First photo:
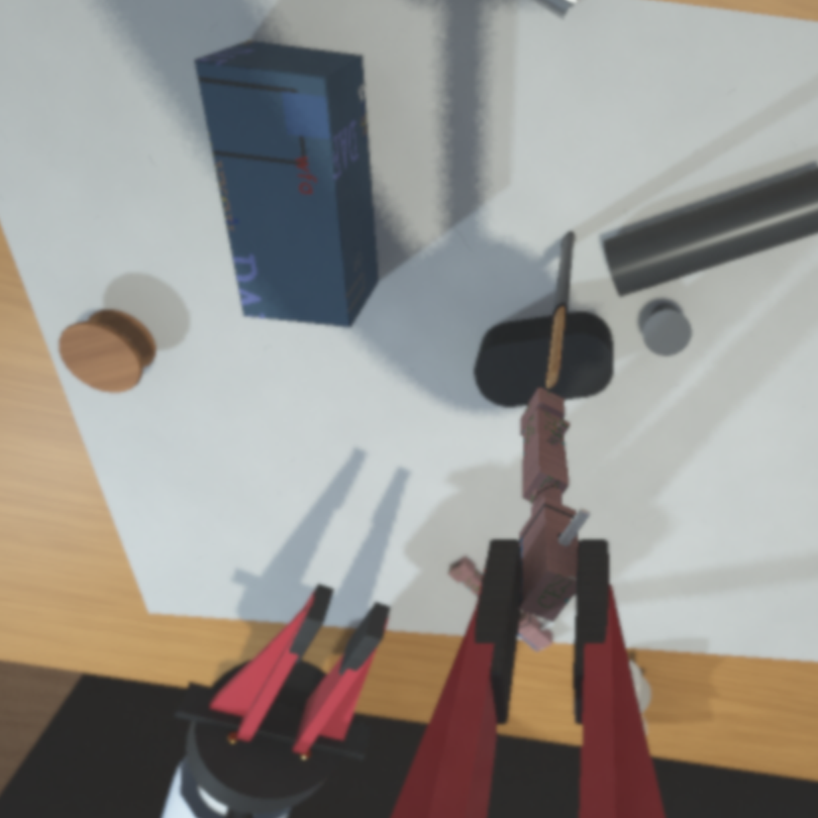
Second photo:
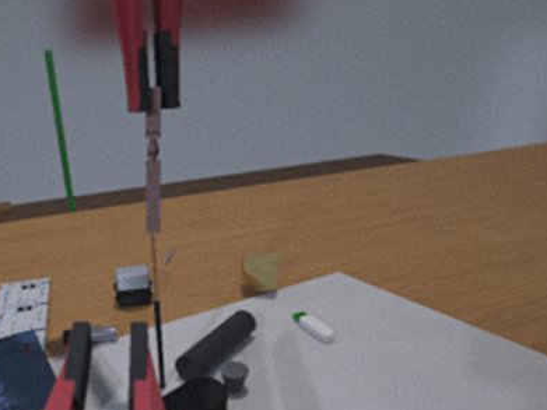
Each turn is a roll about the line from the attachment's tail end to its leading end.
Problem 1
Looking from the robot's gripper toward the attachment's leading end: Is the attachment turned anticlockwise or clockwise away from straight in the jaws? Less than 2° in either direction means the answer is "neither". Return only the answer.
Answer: clockwise

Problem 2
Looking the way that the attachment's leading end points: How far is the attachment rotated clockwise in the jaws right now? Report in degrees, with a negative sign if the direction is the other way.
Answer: 32
